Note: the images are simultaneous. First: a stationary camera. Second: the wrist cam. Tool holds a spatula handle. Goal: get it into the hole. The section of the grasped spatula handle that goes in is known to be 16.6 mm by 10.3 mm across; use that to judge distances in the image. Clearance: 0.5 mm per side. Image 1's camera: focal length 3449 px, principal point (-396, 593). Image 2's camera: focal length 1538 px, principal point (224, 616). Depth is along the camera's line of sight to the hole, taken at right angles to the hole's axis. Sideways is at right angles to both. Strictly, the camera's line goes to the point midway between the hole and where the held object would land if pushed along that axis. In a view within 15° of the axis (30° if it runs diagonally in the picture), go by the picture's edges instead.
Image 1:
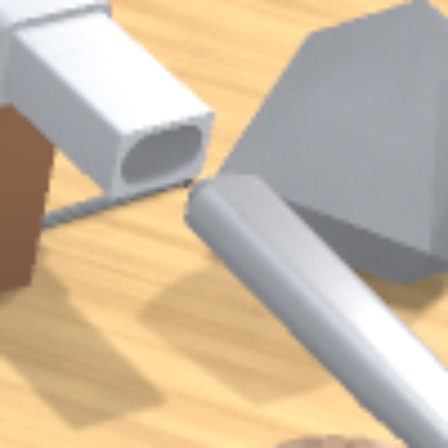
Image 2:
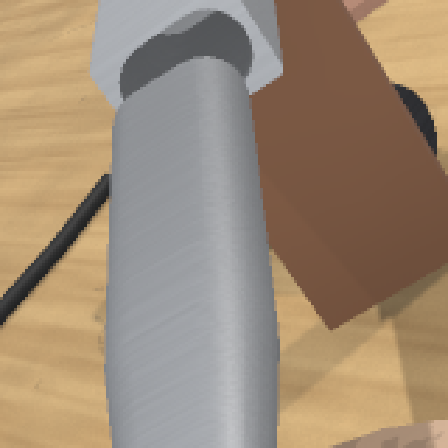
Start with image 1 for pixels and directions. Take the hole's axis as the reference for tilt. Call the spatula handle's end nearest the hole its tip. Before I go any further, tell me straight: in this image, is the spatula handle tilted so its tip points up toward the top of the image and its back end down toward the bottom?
Yes

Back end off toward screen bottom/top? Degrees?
Toward screen bottom, 2°

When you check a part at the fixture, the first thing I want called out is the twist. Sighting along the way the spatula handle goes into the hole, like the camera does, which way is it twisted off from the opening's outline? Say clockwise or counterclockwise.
clockwise

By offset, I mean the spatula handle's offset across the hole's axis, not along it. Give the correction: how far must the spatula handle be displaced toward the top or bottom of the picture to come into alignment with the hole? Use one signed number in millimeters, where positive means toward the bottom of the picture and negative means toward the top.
+1 mm

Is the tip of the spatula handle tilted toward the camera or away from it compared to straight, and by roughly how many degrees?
Toward the camera, 2°

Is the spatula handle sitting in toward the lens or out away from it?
in

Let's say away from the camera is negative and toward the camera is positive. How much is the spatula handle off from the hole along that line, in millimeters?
+1 mm

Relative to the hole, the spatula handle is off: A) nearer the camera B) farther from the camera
A
